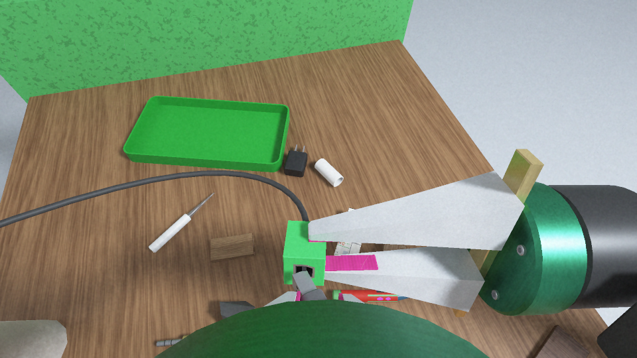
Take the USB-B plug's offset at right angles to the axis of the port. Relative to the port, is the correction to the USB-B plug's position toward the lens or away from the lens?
Away from the lens
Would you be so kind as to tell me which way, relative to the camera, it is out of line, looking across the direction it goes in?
Toward the camera
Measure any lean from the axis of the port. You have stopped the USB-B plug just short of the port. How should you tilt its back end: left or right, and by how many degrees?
Left, 27°
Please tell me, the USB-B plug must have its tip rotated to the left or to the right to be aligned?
To the right.
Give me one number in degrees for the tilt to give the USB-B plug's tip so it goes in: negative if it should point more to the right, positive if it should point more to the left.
-27°
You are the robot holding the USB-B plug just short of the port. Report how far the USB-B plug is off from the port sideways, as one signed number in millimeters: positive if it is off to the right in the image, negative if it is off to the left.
-2 mm
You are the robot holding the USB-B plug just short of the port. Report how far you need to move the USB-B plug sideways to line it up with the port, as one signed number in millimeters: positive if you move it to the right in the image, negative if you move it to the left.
+2 mm
